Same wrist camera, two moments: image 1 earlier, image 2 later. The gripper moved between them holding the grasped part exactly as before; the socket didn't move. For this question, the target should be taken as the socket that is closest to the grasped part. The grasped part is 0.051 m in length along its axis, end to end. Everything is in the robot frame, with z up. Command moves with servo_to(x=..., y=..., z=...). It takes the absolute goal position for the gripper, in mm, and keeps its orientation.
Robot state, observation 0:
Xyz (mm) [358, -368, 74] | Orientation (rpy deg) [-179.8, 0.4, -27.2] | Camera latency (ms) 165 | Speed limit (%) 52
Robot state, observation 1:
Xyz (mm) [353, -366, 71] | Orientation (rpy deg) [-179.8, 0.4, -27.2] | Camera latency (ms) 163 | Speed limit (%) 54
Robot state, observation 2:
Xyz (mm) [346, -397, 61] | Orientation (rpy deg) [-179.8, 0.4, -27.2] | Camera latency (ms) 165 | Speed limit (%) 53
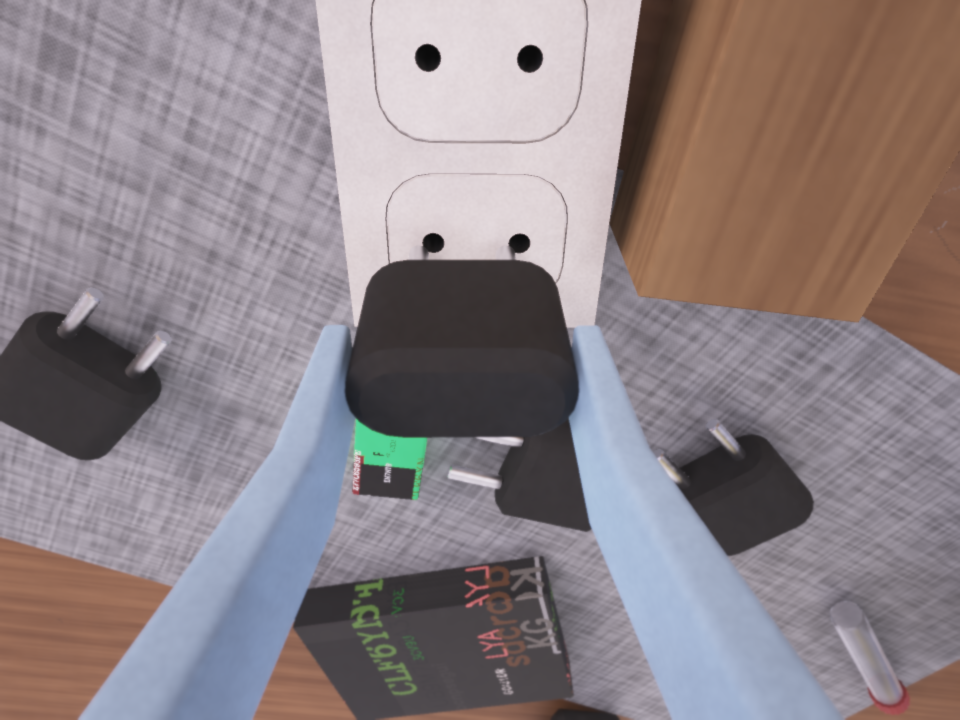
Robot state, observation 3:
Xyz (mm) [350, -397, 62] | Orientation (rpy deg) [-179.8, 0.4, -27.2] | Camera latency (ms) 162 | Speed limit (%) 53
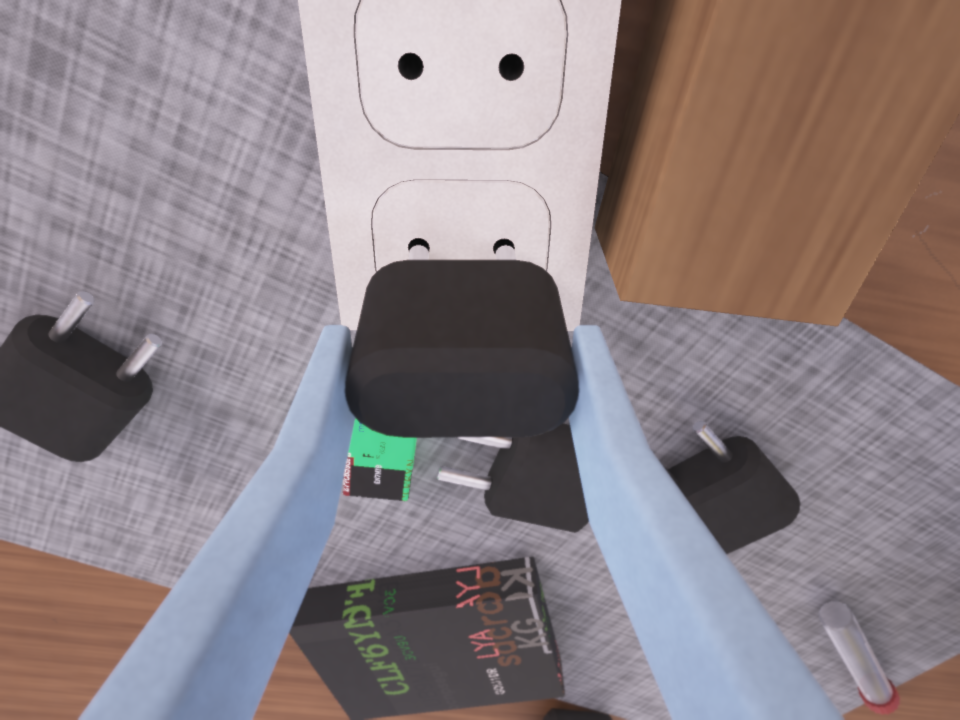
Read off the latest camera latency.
162 ms
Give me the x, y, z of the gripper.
[350, -397, 62]
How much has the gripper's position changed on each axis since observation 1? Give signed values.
[-3, -31, -9]
